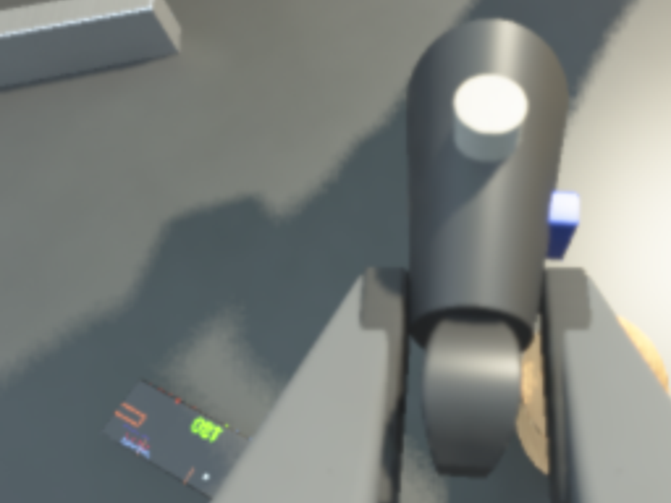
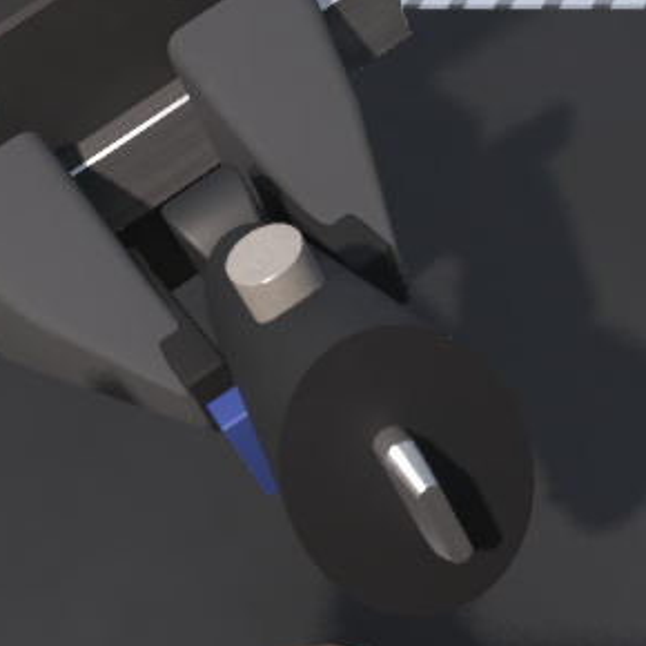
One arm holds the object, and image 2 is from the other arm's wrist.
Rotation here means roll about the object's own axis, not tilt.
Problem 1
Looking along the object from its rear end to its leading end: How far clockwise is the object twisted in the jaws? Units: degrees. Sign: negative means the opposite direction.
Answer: 2

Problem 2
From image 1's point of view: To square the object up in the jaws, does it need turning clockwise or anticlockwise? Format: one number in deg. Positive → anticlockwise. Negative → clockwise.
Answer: 2

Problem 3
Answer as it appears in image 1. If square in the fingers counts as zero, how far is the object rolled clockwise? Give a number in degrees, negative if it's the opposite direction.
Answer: 2

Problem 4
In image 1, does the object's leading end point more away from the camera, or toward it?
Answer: Away

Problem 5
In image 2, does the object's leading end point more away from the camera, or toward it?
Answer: Toward
